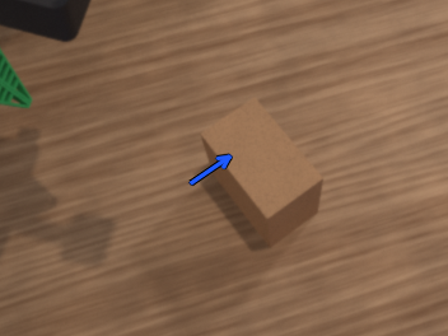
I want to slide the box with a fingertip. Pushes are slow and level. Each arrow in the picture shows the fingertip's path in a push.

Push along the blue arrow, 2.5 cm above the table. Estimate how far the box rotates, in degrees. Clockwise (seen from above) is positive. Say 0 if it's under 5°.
17
